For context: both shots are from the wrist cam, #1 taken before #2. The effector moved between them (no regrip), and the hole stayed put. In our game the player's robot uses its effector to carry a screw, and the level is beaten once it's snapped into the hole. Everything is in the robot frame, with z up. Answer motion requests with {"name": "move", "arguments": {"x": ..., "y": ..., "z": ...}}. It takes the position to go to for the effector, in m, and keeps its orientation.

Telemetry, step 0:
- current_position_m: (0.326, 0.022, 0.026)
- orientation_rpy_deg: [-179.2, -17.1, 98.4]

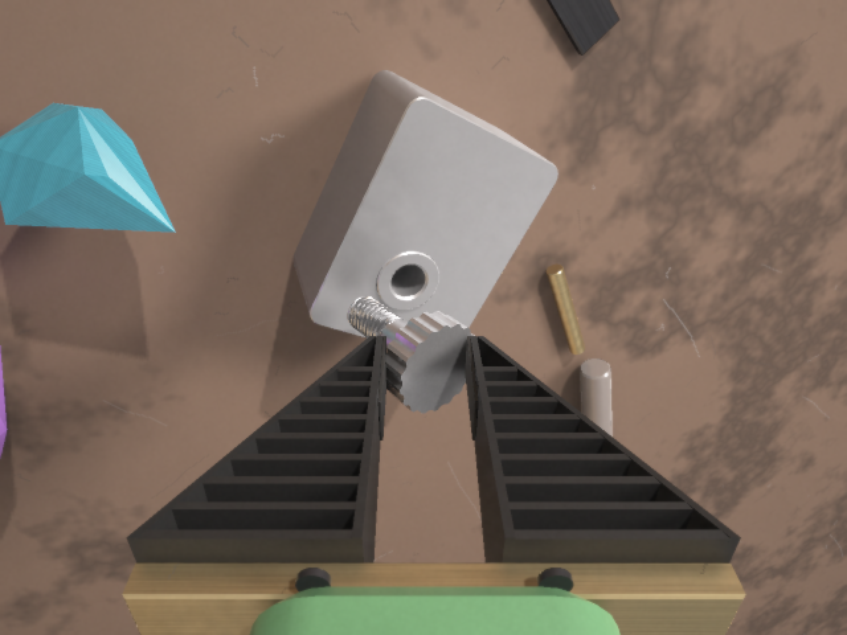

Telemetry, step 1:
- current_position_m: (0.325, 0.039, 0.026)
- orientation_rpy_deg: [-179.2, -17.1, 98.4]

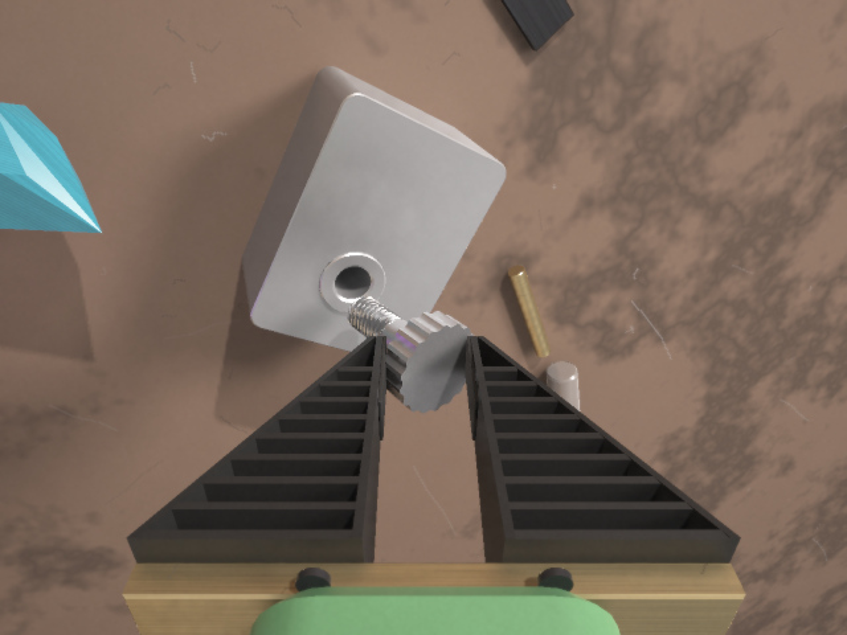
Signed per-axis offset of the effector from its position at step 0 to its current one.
(-0.001, 0.017, 0.000)
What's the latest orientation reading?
[-179.2, -17.1, 98.4]
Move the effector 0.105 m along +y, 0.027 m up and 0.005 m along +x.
{"name": "move", "arguments": {"x": 0.330, "y": 0.144, "z": 0.053}}
